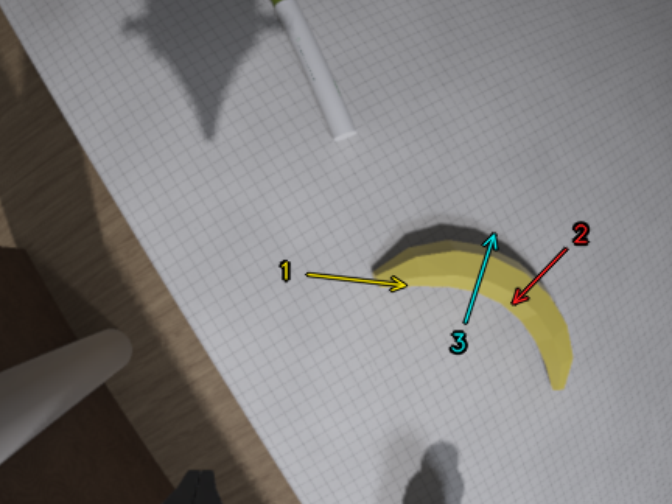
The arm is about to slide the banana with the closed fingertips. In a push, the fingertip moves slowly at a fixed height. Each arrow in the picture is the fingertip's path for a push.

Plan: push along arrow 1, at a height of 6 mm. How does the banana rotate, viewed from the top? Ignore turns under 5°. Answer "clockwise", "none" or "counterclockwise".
none
